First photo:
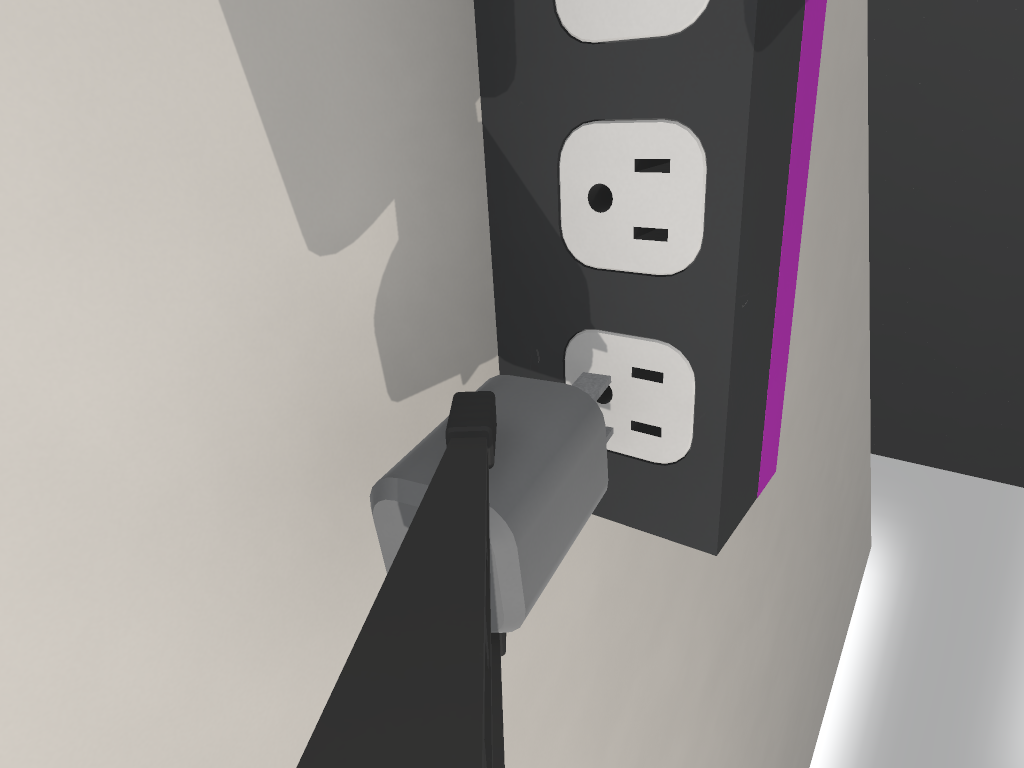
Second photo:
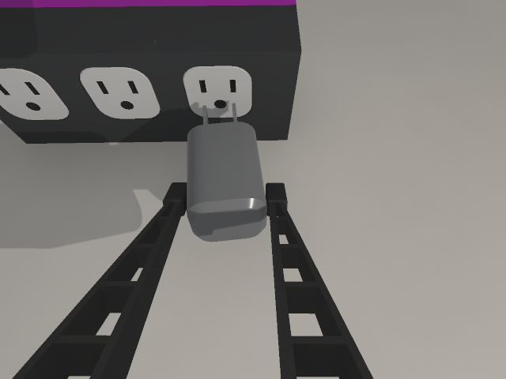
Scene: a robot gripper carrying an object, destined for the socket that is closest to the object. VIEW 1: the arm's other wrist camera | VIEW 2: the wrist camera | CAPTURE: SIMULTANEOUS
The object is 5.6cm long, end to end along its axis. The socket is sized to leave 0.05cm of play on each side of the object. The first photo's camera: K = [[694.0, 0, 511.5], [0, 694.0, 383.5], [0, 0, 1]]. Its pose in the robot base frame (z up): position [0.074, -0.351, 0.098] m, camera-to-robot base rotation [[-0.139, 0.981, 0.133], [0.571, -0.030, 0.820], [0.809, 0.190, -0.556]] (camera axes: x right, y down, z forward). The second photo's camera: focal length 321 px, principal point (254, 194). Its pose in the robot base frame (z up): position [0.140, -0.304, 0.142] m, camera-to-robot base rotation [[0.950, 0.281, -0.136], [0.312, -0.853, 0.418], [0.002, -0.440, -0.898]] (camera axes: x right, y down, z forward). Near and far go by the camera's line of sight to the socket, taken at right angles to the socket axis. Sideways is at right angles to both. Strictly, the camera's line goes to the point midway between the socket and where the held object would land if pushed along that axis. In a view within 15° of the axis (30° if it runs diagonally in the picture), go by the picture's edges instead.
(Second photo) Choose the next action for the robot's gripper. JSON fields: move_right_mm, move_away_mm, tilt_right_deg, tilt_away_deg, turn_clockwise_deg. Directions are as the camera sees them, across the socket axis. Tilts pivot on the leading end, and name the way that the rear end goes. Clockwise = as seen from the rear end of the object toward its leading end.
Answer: {"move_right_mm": -1.1, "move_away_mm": -8.8, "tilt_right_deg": -4, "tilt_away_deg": 8, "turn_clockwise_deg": 0}

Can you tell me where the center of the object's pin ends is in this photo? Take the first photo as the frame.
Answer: (577, 398)

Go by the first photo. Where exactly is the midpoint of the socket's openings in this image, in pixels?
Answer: (625, 397)

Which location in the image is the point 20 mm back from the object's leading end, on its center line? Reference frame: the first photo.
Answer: (537, 446)

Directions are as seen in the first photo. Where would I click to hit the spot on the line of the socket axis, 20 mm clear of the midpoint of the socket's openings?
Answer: (577, 434)

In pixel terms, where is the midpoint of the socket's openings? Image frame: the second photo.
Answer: (219, 94)

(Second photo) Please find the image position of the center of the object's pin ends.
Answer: (220, 117)

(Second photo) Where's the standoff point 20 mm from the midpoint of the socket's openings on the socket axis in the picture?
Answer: (217, 131)

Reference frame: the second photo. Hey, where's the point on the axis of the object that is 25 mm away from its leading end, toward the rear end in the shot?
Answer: (223, 159)

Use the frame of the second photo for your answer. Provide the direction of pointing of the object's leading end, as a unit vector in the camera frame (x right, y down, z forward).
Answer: [-0.11, -0.83, 0.55]

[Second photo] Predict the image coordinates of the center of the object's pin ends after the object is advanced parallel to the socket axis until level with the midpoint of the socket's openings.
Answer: (221, 108)

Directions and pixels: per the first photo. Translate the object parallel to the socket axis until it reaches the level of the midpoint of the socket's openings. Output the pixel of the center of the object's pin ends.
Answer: (589, 389)

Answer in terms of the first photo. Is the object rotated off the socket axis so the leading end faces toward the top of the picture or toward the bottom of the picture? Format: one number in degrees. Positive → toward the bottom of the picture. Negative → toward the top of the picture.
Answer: -9

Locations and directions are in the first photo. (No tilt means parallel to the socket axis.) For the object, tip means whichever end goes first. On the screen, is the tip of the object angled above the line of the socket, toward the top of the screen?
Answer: Yes
